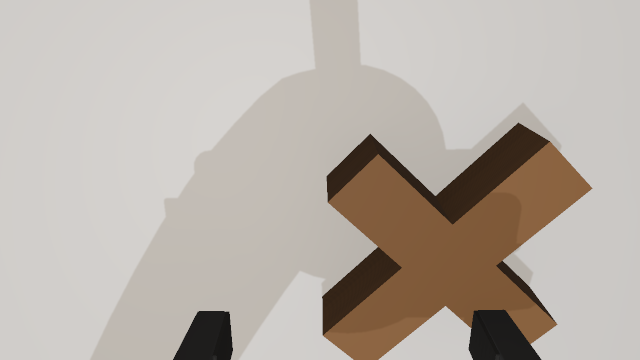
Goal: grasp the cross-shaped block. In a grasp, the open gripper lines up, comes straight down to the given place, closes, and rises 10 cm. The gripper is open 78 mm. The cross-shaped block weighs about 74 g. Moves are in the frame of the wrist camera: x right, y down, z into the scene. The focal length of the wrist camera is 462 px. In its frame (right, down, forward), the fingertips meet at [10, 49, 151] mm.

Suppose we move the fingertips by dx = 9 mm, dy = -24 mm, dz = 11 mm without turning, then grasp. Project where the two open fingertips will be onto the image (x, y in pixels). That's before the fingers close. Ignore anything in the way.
[262, 252] and [486, 251]

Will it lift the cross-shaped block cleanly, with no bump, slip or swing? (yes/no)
no

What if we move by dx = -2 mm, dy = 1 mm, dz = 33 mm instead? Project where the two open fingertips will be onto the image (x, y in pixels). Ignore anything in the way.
[241, 305] and [438, 304]

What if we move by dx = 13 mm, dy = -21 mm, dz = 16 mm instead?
[275, 259] and [492, 258]

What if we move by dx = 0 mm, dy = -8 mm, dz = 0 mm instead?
[231, 307] and [470, 305]

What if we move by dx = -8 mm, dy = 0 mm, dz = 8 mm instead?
[213, 323] and [440, 322]

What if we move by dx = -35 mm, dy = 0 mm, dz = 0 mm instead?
[122, 331] and [362, 329]
